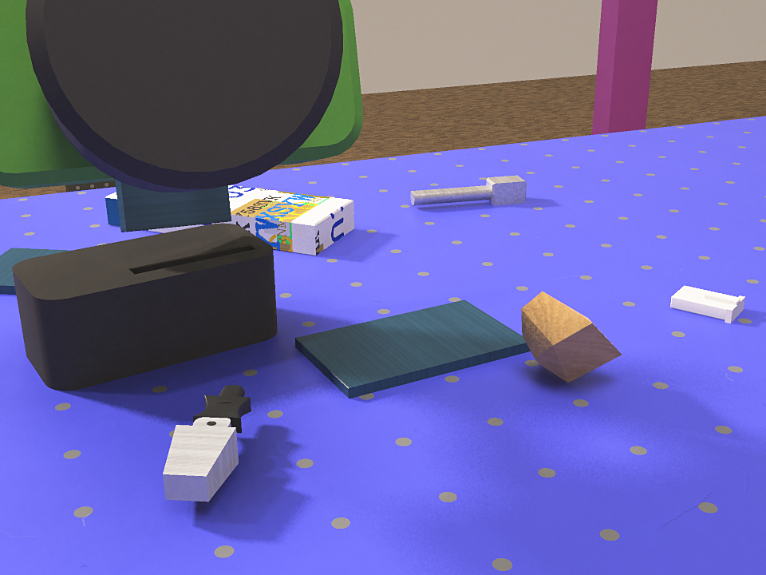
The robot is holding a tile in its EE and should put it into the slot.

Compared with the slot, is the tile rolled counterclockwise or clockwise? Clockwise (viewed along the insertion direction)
Counterclockwise
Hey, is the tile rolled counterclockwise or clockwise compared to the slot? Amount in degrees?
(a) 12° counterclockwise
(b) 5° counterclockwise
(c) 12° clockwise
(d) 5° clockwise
a
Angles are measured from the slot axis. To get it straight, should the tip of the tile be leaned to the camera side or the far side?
Lean it 17° to the far side.
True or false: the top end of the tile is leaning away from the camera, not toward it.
True
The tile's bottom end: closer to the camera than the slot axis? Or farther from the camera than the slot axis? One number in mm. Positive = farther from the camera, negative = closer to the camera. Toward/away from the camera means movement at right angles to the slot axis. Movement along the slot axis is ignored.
11
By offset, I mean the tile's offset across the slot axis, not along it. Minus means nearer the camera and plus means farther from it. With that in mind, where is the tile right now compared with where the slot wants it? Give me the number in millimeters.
+11 mm
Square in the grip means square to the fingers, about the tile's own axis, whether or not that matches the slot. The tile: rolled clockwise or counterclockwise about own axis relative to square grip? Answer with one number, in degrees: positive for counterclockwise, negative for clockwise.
27
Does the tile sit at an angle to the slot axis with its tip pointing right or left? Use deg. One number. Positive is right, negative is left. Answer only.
1
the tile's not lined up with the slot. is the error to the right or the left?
to the left
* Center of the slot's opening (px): (194, 258)
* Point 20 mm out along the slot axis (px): (189, 198)
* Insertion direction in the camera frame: [0.01, 0.92, 0.38]
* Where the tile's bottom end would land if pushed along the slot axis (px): (180, 247)
